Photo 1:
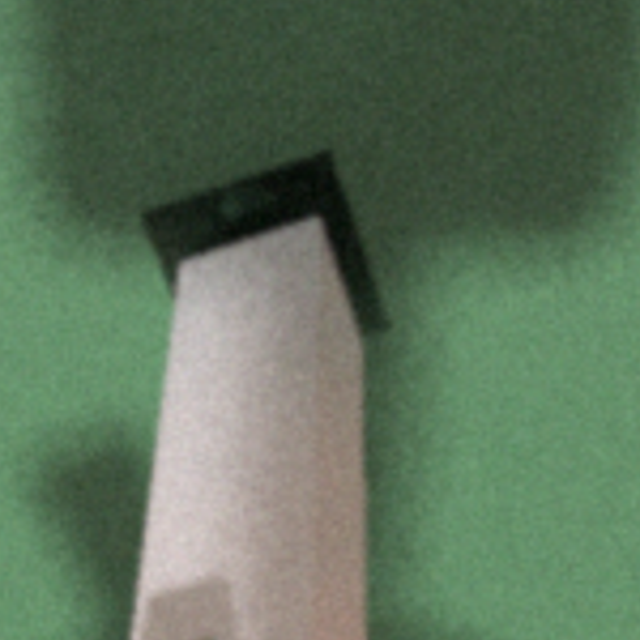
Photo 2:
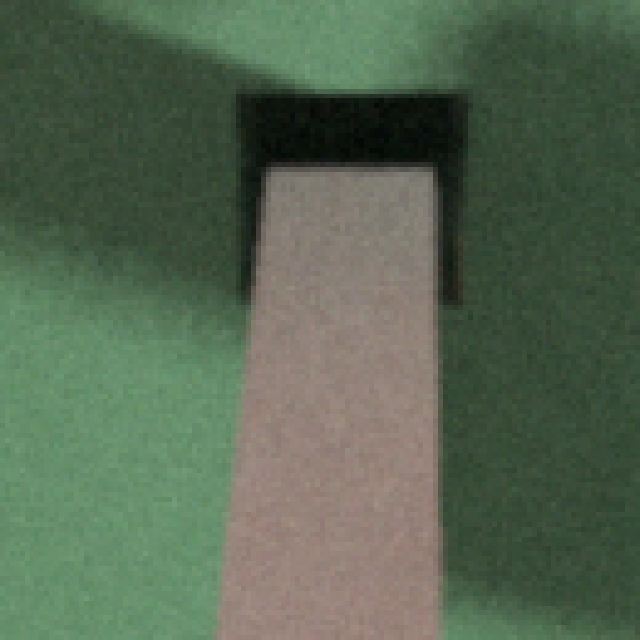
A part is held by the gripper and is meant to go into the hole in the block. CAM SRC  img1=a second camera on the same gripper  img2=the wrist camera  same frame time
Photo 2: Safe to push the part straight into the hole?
Yes. It's lined up and straight, so guide it straight in.
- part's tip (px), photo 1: [272, 303]
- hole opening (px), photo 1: [266, 271]
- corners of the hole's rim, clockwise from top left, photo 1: [139, 213], [331, 147], [390, 328], [207, 385]
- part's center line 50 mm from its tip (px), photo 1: [256, 587]
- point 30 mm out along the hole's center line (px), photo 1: [254, 418]
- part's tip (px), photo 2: [349, 247]
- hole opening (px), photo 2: [351, 201]
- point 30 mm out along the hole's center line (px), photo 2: [346, 358]
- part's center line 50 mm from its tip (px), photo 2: [334, 554]
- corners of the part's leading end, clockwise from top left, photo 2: [268, 169], [434, 170], [428, 322], [269, 321]
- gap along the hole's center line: 8 mm
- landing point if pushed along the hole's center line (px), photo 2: [350, 211]
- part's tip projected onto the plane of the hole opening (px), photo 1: [274, 269]
